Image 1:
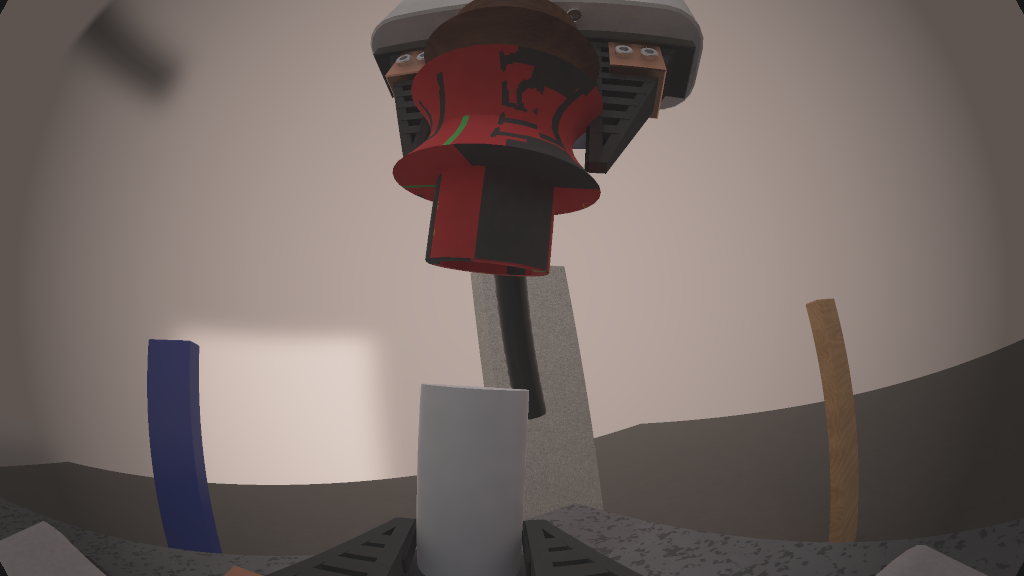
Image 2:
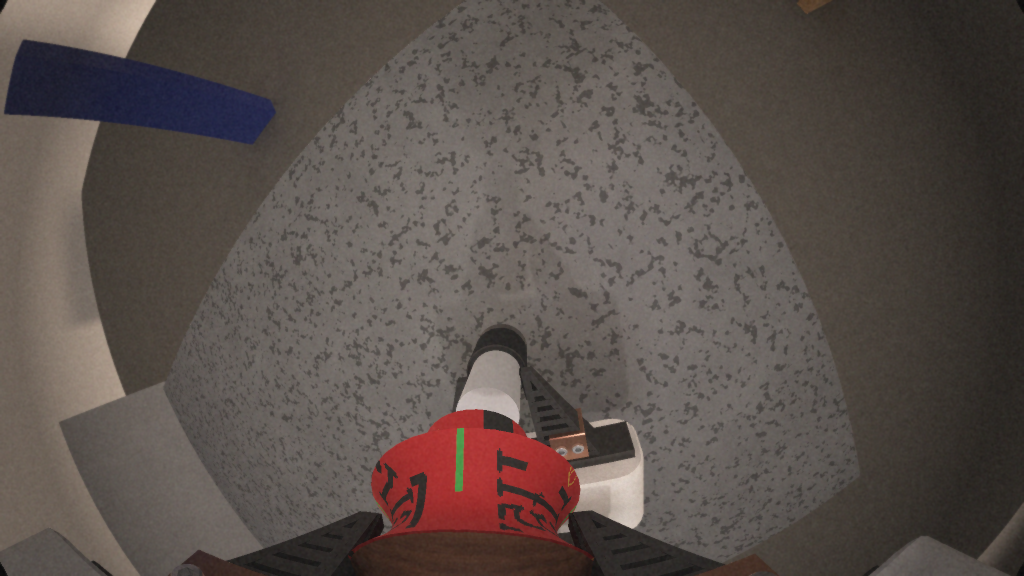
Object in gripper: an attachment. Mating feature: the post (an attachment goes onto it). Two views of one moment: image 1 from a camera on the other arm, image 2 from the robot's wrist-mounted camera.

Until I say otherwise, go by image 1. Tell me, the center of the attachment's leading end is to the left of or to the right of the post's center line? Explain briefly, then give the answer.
Leading end at (486, 268), post at (475, 387)
Gap along the axis ≈ 27.9 mm
Pushed straight on, it lands at (480, 387)
Its miss has a component of 5.0 px to the right
Scale that way ≈ 4.58 px/mm
Offset = 5.0 / 4.58 = 1.1 mm
Answer: Right

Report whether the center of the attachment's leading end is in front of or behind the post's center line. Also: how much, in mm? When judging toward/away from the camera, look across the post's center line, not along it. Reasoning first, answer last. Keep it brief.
Image 1: leading end at (486, 268), post at (475, 387)
Image 2: leading end at (476, 448), post at (487, 416)
Let g be the gap along the axis, d the offset away from image 1's camera, and s the offset to the right in image 1
s ≈ 1.1 mm
In image 1 it looks 27.9 mm out along the axis: 1.0 g + 0.02 d = 27.9
In image 2 it looks 9.8 mm out along the axis: 0.49 g - 0.78 d - 0.4 s = 9.8
Solving: g = 27.8 mm, d = 4.3 mm
Answer: Behind, 4.3 mm

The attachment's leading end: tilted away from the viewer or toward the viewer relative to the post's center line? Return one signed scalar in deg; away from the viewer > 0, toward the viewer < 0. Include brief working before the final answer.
If it were straight, the attachment would be seen about 108° from end-on
It's seen about 96° from end-on
Its rear end leans 108 - 96 = 12° toward the viewer, so its leading end points away from the viewer
Answer: 12

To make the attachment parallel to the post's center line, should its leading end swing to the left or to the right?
Right
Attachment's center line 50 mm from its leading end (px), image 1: (508, 89)
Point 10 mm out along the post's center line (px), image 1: (477, 341)
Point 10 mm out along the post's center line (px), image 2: (484, 430)
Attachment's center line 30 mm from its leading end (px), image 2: (474, 536)
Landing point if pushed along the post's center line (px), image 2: (486, 405)

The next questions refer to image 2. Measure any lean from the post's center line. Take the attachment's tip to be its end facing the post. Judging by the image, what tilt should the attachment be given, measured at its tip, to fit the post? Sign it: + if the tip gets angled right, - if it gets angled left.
7°

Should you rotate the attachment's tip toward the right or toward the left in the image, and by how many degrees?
Toward the right, 7°
